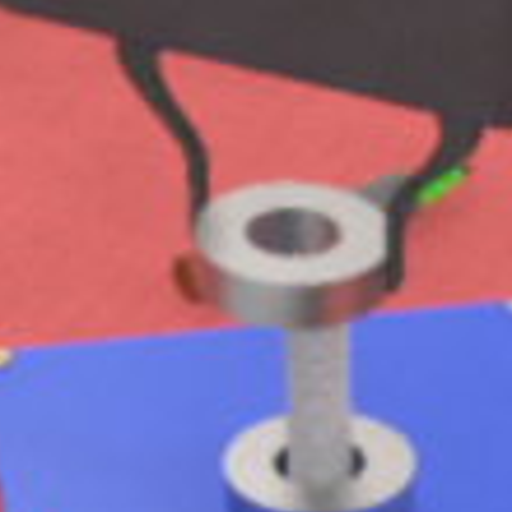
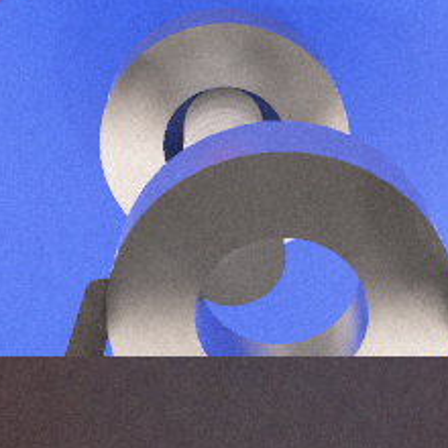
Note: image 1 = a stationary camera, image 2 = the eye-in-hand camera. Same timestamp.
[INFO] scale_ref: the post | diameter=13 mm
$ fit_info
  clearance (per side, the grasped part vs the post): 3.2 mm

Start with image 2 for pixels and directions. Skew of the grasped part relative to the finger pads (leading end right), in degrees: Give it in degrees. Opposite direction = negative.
0
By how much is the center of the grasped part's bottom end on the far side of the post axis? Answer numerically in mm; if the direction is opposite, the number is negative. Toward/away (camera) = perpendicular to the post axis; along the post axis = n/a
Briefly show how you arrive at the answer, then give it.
Image 2: leading end at [278, 274], post at [232, 258]
Image 1: leading end at [292, 279], post at [315, 293]
Let g be the gap along the axis, d the offset away from image 2's camera, and s the offset to the right in image 2
s ≈ 5.3 mm
In image 2 it looks 2.2 mm out along the axis: 0.44 g + 0.9 d - 0.04 s = 2.2
In image 1 it looks 2.8 mm out along the axis: 0.87 g + 0.47 d + 0.16 s = 2.8
Solving: g = 1.1 mm, d = 2.2 mm
Answer: +2.2
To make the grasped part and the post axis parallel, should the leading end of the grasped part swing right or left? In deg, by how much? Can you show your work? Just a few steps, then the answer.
Leading end at [278, 274]
10 mm back along its center line: [281, 313]
If it were straight, that would be at [285, 314]
The difference has a component of 3.7 px left
At about 8.93 px/mm, that's 3.7 / 8.93 = 0.4 mm
Its rear end leans asin(0.4 / 10) = 2° that way, so its leading end points right
Answer: Left, 2°
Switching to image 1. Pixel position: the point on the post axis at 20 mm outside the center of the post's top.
[312, 204]
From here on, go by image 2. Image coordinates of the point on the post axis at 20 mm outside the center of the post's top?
[238, 344]
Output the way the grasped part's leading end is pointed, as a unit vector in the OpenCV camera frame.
[0.00, -0.37, 0.93]
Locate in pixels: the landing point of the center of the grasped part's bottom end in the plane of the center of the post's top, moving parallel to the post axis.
[278, 270]
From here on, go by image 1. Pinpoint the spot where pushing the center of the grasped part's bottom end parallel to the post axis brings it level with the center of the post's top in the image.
[293, 283]
